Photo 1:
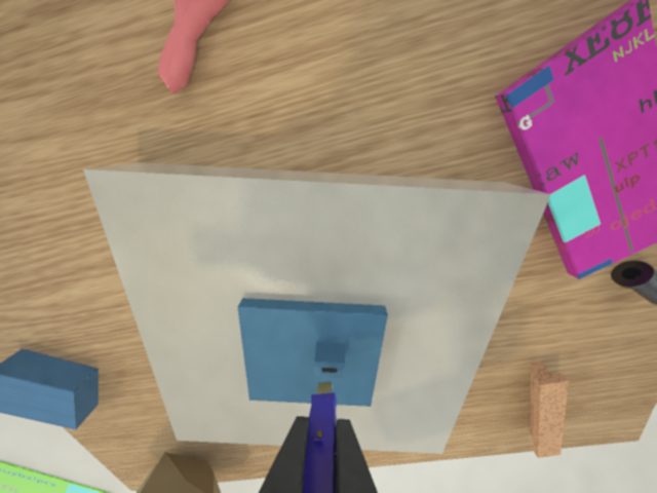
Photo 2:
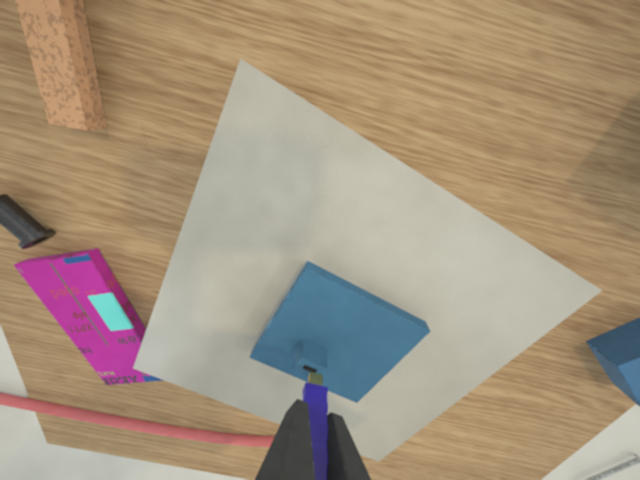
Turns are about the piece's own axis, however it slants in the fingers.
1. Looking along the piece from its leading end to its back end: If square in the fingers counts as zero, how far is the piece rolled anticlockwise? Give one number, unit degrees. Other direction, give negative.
-13
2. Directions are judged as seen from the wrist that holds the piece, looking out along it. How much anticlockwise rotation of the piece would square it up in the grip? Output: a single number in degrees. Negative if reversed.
-13
